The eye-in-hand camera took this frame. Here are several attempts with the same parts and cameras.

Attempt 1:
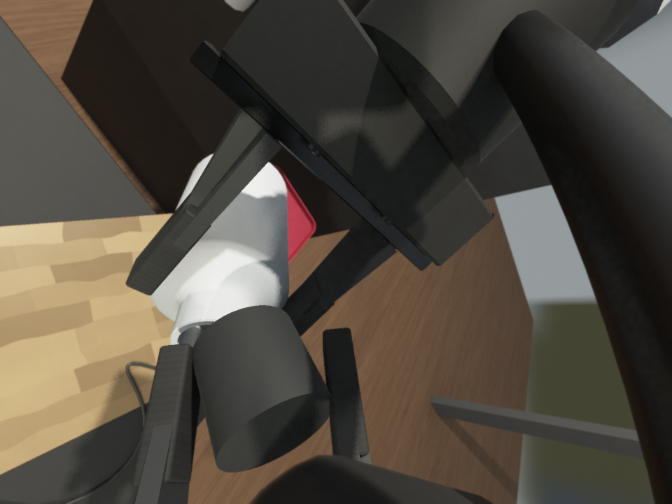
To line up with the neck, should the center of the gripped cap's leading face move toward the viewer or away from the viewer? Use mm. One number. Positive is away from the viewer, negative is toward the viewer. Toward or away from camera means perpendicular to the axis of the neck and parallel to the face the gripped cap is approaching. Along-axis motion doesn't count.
11.9
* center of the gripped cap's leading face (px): [244, 341]
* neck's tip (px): [211, 344]
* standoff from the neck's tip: 6.2 mm

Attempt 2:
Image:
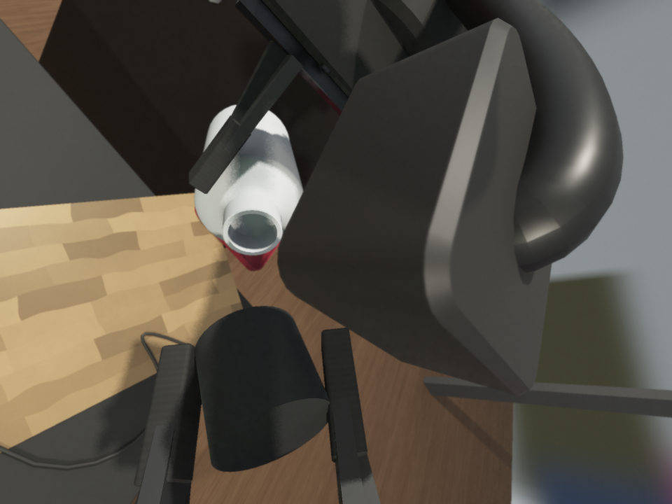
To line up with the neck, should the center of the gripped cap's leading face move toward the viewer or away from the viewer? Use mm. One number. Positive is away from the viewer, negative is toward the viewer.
0.4
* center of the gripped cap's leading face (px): [248, 340]
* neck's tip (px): [253, 233]
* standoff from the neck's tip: 55.5 mm

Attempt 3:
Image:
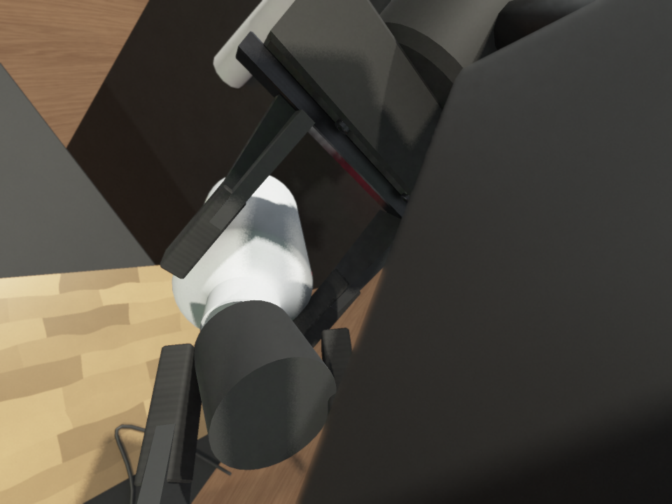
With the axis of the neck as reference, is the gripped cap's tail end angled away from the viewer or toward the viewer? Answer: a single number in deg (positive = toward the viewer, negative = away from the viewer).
12
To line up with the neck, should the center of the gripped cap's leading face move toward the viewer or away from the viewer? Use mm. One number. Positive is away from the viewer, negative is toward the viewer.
0.5
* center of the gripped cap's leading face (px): [246, 344]
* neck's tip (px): [241, 331]
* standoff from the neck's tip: 6.5 mm

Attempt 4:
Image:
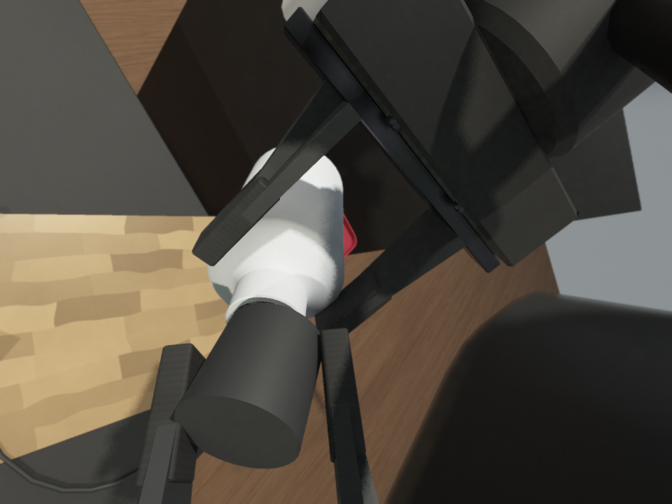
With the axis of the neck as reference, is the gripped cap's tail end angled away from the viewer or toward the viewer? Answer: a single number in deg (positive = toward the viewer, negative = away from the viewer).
2
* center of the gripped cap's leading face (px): [275, 339]
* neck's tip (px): [264, 324]
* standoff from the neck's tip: 6.1 mm

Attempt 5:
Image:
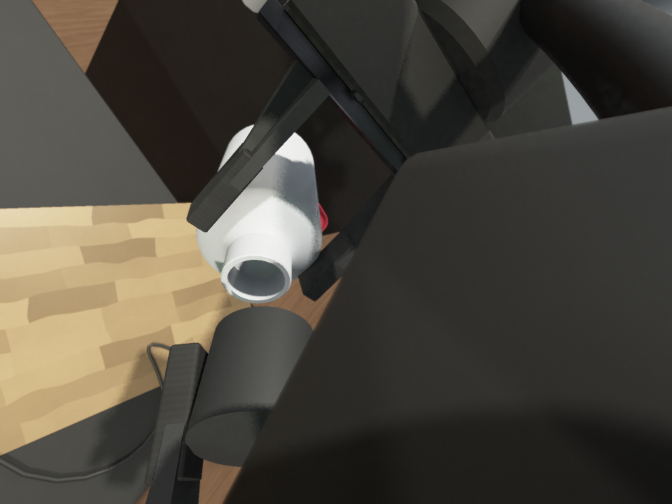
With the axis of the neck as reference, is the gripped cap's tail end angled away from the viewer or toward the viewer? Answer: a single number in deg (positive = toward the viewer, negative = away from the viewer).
1
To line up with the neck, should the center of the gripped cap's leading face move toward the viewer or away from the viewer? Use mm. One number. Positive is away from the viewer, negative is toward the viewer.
1.1
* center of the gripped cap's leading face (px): [265, 339]
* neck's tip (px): [256, 281]
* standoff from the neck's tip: 26.2 mm
